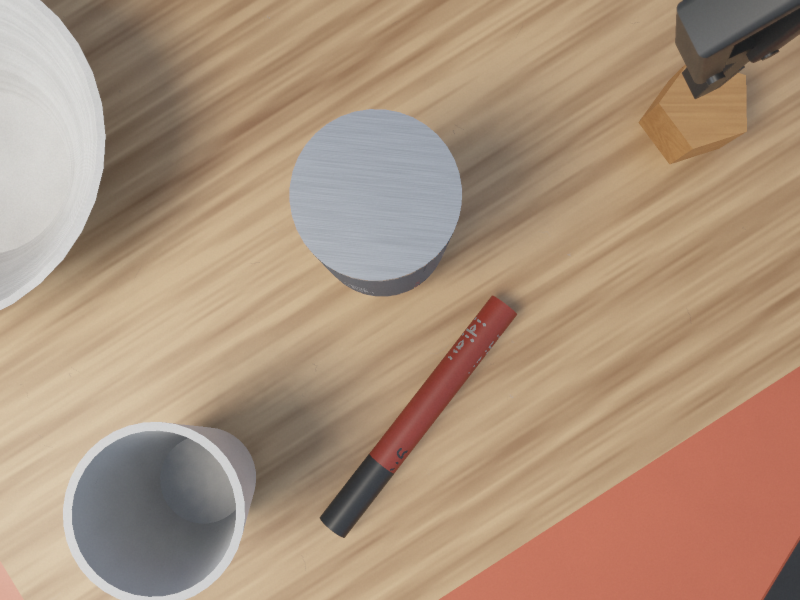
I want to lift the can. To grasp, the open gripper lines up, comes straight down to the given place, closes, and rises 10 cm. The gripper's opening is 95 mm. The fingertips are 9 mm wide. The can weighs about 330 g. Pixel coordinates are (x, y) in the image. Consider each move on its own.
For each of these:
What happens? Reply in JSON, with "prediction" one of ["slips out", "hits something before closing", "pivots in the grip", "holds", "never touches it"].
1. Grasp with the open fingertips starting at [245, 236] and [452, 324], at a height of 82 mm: {"prediction": "slips out"}
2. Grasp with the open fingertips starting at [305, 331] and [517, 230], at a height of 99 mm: {"prediction": "slips out"}
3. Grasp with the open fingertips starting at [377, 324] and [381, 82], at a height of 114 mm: {"prediction": "holds"}
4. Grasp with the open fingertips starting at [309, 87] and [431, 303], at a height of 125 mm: {"prediction": "never touches it"}
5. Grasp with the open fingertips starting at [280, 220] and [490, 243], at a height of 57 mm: {"prediction": "holds"}
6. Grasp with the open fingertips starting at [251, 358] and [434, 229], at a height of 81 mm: {"prediction": "hits something before closing"}
